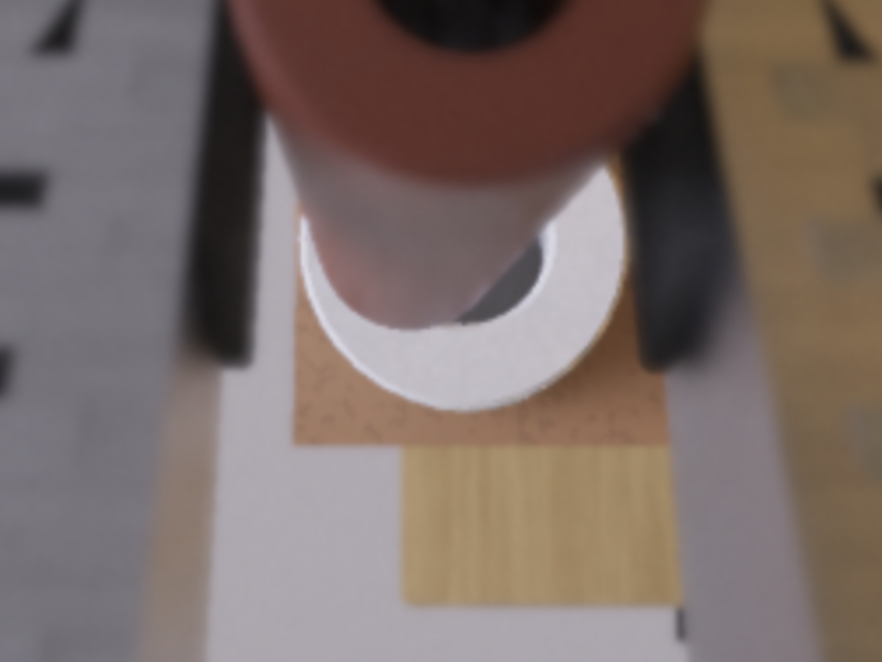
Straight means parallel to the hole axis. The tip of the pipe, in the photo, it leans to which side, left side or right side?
left
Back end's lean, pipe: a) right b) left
a
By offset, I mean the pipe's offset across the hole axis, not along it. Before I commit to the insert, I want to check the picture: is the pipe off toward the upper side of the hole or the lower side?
It's off toward the lower side in the picture.
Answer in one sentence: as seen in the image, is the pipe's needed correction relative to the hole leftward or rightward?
Its needed correction is rightward.
